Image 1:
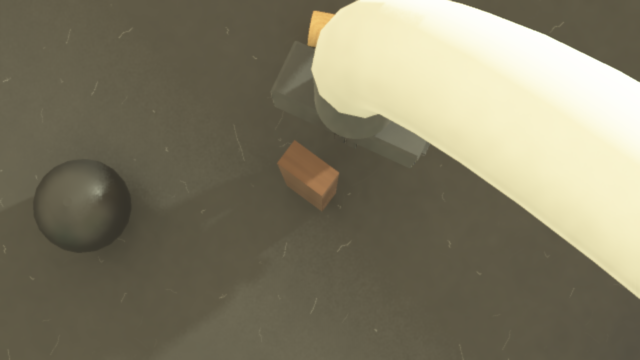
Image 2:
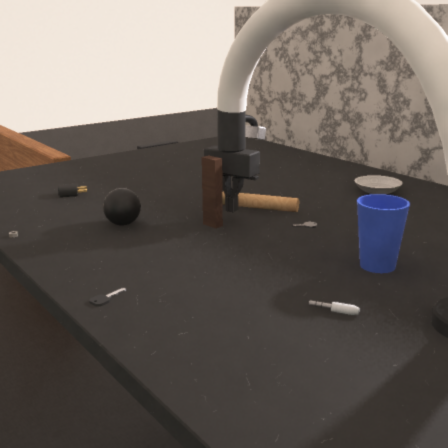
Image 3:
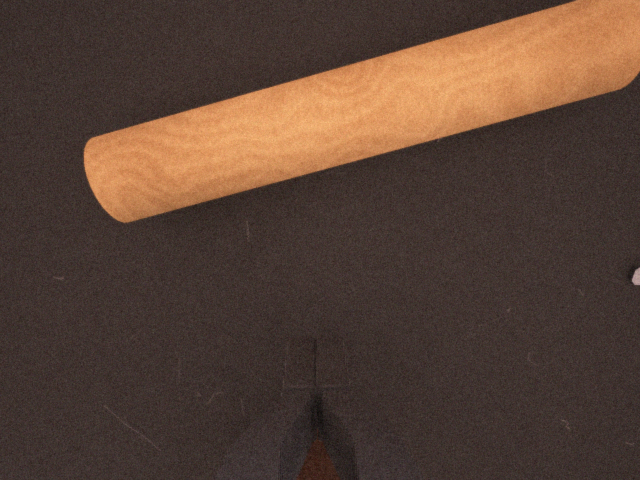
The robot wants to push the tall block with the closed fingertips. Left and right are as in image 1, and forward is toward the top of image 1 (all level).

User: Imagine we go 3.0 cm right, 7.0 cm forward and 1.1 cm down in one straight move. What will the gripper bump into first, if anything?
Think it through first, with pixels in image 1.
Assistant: Path of the gripper's tip: [349, 132] to [387, 45]
Height above the table: 1.6 cm to 0.4 cm
After 5.2 cm, a finger hits the rod at [371, 56].
Answer: The rod
